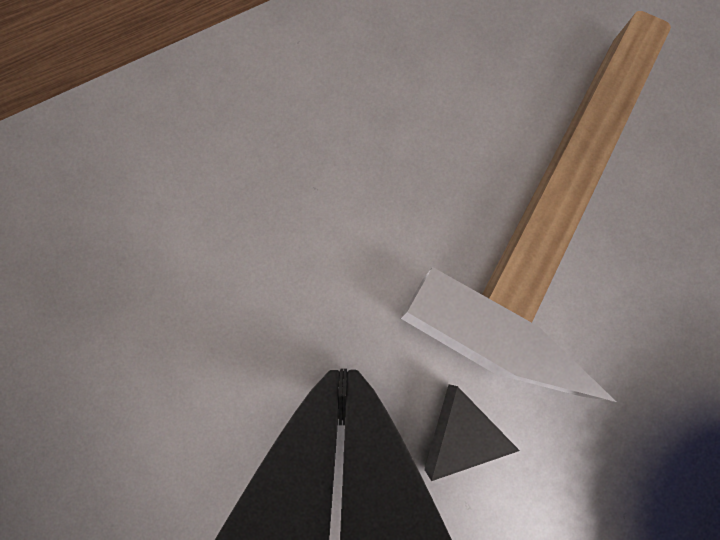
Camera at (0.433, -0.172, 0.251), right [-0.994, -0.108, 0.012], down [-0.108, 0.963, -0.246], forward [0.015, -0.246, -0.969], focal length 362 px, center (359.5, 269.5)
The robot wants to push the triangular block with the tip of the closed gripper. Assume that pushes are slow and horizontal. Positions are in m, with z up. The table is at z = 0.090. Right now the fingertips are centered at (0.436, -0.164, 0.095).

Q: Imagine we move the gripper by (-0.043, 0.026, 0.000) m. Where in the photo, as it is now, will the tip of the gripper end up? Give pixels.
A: (443, 461)

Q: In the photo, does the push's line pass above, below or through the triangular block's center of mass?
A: Below it

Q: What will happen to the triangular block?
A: It slides, and turns counterclockwise by about 50° (seen from above).
